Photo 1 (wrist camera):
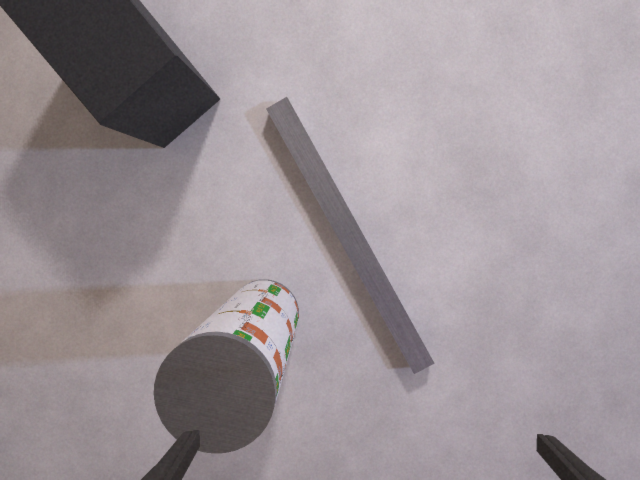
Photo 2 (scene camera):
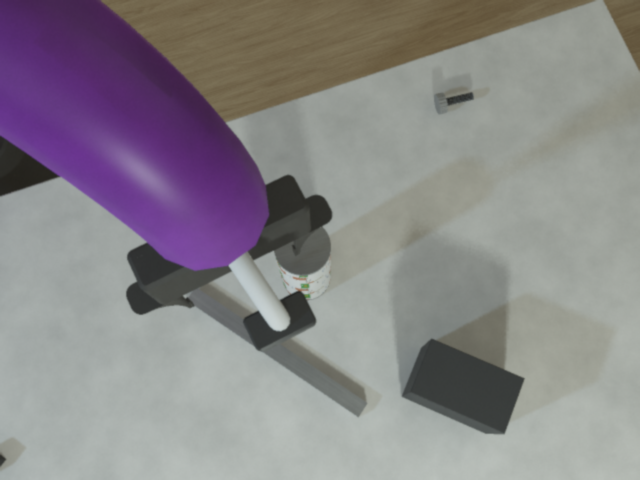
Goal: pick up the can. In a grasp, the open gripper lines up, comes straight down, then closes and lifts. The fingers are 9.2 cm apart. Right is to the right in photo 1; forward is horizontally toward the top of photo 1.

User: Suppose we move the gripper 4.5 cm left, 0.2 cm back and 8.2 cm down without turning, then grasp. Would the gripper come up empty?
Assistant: Yes
